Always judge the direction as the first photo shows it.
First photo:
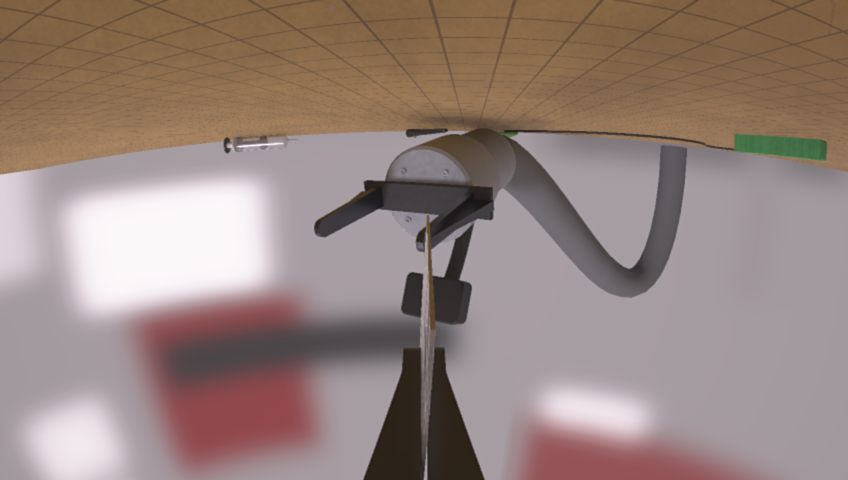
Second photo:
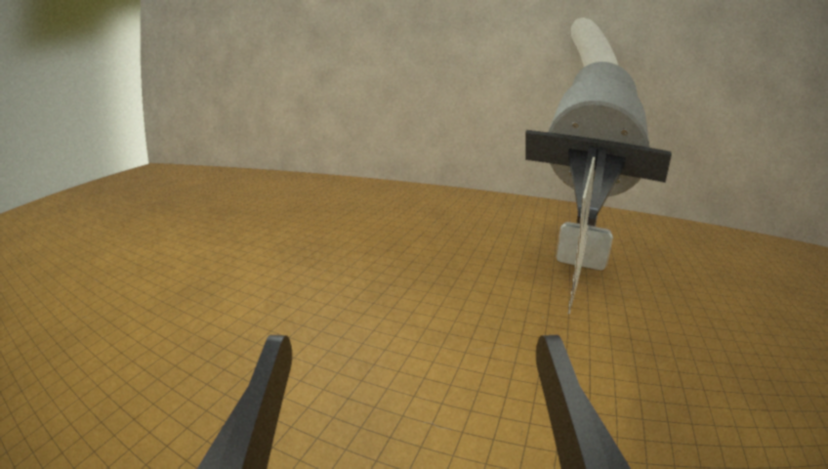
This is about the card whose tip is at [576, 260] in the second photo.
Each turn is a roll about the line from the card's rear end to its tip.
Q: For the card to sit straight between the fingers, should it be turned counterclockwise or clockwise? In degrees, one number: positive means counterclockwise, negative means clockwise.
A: 3

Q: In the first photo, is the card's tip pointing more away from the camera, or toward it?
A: away
